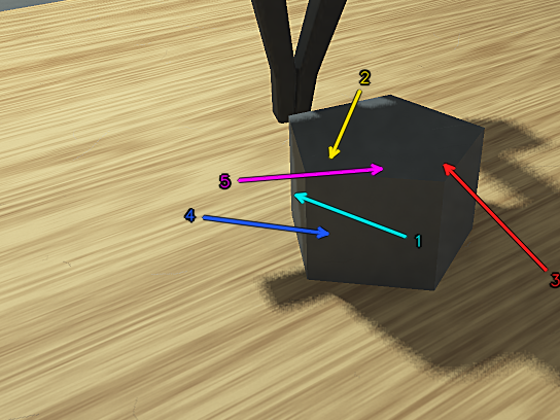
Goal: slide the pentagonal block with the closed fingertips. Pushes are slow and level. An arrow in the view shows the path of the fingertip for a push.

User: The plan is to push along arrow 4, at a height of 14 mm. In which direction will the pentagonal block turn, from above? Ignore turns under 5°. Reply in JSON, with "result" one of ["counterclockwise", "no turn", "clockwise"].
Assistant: {"result": "counterclockwise"}
